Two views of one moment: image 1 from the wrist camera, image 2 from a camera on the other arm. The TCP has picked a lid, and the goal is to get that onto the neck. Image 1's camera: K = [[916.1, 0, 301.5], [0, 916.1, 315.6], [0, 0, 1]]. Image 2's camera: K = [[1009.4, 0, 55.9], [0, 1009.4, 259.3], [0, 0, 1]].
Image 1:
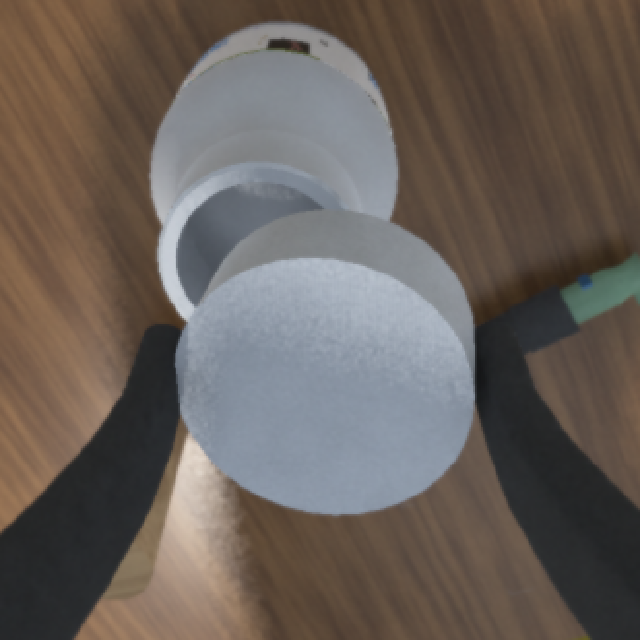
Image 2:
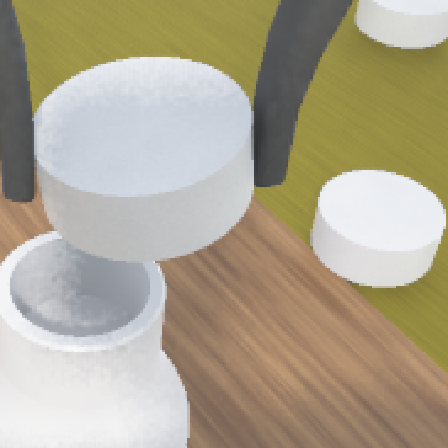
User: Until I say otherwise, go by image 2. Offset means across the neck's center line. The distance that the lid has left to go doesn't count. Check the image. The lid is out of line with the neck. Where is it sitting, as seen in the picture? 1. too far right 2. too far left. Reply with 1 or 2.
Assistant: 1
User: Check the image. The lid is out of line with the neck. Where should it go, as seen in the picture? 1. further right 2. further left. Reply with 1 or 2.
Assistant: 2
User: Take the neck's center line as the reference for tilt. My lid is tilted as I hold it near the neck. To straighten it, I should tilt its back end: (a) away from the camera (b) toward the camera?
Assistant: a
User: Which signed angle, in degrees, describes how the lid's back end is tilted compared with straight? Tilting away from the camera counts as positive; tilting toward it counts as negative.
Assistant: -2°
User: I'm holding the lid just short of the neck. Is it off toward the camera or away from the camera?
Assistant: It's off away from the camera.
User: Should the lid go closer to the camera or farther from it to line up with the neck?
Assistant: Closer
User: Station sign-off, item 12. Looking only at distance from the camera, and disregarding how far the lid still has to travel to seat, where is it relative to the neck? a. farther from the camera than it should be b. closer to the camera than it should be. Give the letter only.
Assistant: a
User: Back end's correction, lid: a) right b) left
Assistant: a
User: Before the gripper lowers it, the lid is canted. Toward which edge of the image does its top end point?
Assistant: Left
